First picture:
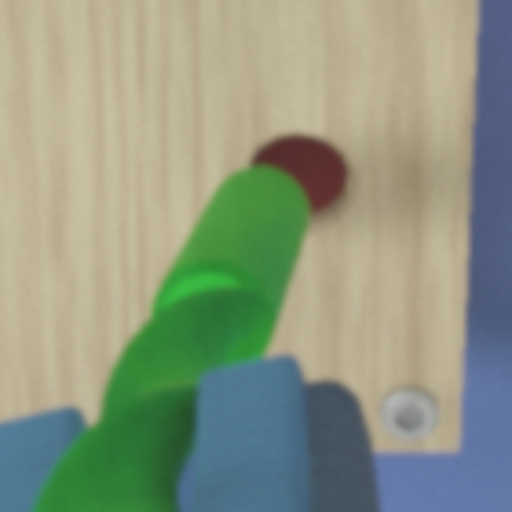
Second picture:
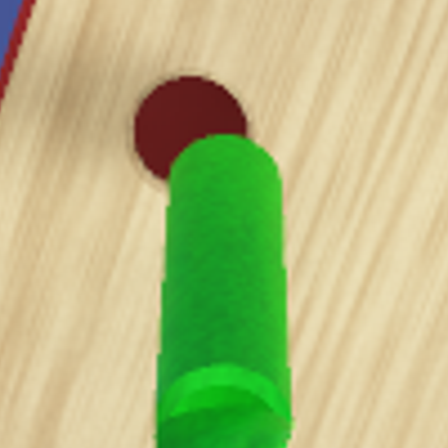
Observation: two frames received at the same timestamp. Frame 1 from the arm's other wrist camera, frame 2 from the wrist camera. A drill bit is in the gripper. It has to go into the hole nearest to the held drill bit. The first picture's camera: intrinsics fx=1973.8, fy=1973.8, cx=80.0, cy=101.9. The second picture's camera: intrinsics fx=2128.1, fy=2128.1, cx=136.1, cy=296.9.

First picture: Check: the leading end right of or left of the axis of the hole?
Left
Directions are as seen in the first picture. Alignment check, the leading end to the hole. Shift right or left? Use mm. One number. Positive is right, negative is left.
4
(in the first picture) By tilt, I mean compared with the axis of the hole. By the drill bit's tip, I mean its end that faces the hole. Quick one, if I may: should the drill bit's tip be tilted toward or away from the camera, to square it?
Toward
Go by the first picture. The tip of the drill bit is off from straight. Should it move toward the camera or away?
toward
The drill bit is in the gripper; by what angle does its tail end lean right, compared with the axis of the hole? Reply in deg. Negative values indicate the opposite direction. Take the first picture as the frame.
-5
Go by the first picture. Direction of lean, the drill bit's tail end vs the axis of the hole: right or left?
Left
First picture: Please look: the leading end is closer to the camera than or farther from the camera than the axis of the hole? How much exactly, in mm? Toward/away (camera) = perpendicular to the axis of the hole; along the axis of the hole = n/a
Closer, 2 mm
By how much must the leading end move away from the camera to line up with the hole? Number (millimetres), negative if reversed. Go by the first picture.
2
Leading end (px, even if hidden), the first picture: (259, 214)
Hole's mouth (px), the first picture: (298, 184)
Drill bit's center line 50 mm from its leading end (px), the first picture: (195, 358)
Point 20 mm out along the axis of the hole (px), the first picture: (299, 283)
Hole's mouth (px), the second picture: (190, 135)
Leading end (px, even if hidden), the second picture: (225, 181)
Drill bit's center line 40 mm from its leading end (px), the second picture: (222, 428)
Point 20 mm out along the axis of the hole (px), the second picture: (189, 169)
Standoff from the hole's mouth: 9 mm
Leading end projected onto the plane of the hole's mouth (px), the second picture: (223, 164)
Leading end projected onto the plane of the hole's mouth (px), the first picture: (260, 170)
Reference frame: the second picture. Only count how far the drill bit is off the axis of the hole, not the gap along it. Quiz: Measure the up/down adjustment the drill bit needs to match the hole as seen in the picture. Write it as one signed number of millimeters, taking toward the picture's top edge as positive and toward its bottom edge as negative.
+3 mm
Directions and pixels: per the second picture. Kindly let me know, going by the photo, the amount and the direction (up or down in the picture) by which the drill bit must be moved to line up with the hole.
Up, 3 mm
